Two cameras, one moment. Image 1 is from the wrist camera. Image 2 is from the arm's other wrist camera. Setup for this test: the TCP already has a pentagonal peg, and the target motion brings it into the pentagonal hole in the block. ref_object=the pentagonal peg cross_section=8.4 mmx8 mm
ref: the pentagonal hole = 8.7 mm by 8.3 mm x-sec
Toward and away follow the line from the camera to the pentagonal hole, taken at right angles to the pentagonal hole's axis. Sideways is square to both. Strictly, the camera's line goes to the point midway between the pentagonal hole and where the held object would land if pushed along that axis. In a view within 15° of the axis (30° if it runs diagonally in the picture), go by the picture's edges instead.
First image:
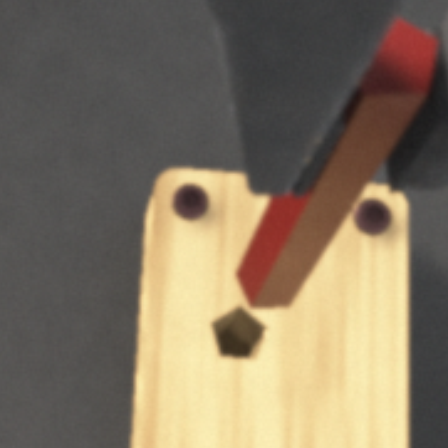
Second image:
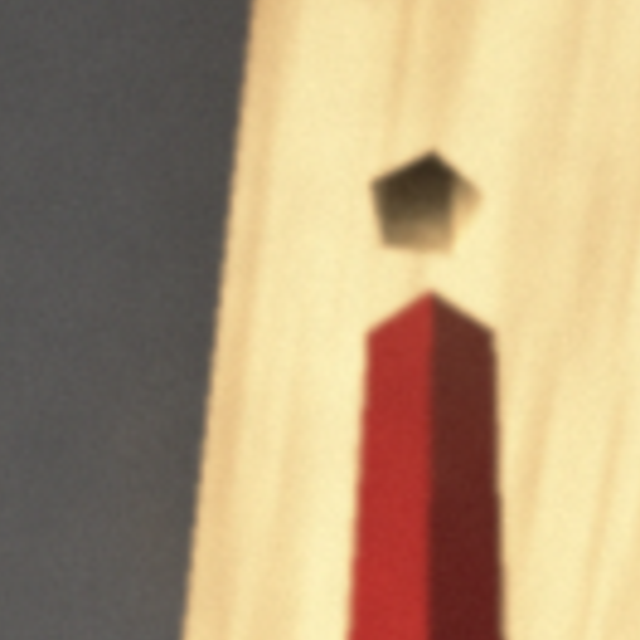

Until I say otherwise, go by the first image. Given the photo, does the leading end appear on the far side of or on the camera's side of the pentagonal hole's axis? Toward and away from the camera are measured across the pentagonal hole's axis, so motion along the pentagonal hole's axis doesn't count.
Far side
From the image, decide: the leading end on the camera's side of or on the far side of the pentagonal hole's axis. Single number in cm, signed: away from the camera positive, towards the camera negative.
+0.10
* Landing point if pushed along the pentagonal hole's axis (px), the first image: (239,327)
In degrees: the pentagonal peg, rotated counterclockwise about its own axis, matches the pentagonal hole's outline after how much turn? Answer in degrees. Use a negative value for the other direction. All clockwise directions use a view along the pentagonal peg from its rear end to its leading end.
-7.3
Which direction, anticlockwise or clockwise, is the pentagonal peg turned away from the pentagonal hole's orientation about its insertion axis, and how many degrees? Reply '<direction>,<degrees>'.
anticlockwise,7.3
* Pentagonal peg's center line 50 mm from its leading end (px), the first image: (343,142)
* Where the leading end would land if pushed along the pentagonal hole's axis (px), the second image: (428,193)
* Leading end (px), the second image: (431,350)
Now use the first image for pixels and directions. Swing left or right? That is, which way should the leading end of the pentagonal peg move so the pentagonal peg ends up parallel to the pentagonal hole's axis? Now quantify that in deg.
Left, 0.9°
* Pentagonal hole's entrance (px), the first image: (238,334)
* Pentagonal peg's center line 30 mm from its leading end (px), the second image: (427,605)
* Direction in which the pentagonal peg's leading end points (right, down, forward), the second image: [0.01, -0.39, 0.92]
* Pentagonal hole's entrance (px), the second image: (425,206)
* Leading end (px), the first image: (267,282)
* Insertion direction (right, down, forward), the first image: [0.00, 0.32, 0.95]
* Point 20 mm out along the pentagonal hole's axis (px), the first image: (260,299)
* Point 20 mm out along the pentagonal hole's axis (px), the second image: (427,332)
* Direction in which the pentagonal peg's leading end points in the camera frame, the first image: [0.02, 0.32, 0.95]
